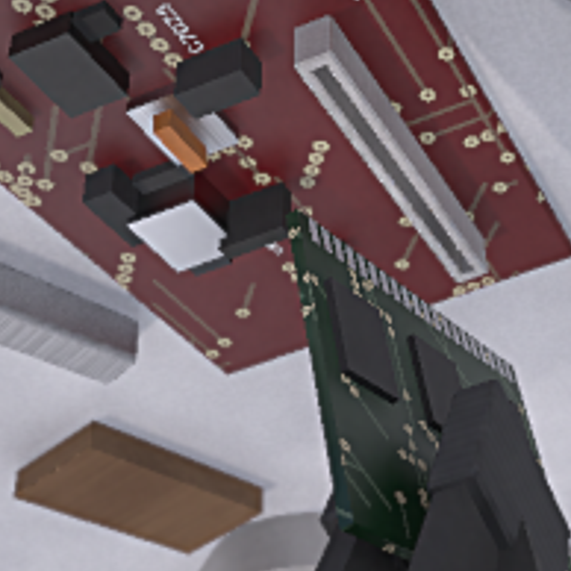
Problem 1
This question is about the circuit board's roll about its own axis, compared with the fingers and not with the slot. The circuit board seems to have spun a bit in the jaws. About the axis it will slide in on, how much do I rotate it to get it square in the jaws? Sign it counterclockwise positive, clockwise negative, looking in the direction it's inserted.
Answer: -12°
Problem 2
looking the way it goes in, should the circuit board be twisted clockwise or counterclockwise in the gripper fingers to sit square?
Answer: clockwise
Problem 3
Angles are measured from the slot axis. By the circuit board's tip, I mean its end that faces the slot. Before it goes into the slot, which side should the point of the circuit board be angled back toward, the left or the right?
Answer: It should be angled back toward the right.
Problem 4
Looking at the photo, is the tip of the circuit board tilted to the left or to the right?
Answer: To the left.
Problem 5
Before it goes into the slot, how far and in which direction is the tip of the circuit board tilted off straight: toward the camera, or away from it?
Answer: 3° away from the camera
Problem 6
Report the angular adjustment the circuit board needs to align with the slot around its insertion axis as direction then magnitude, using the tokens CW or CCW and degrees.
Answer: CW 12
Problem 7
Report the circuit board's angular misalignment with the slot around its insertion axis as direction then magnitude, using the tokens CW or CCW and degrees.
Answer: CCW 12
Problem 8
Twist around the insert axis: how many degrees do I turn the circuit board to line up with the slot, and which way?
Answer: 12°, clockwise
